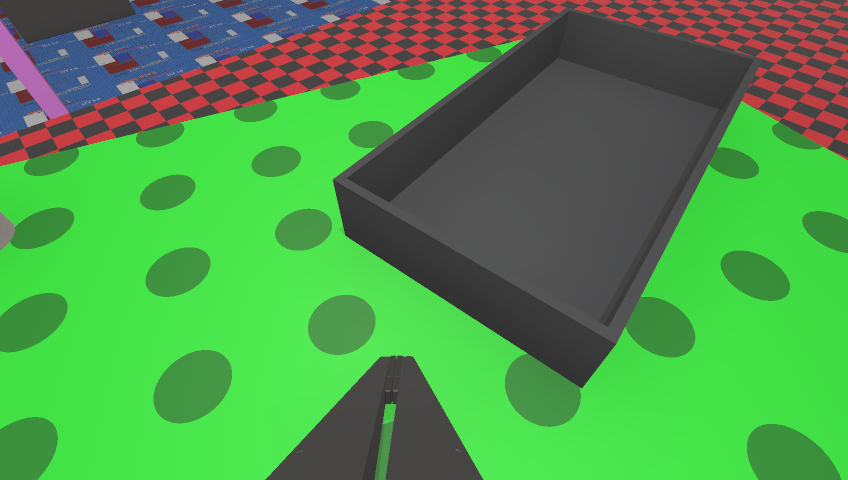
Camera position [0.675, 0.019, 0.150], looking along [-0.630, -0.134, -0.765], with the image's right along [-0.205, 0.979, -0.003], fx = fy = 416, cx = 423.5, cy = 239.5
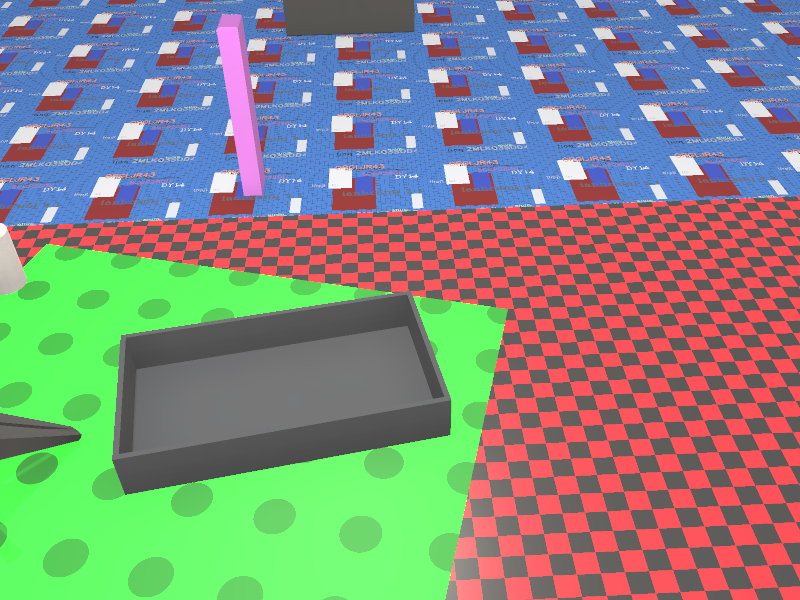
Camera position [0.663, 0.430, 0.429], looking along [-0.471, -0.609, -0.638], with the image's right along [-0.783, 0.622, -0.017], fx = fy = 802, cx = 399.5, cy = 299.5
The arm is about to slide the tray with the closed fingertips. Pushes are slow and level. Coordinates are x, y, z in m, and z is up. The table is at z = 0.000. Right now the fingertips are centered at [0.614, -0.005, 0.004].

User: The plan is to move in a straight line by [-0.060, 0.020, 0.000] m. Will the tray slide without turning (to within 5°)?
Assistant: Yes

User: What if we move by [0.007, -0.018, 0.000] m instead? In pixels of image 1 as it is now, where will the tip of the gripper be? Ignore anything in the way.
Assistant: [344, 370]

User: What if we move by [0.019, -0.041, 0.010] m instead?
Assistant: [263, 377]

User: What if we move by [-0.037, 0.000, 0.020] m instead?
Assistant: [417, 250]
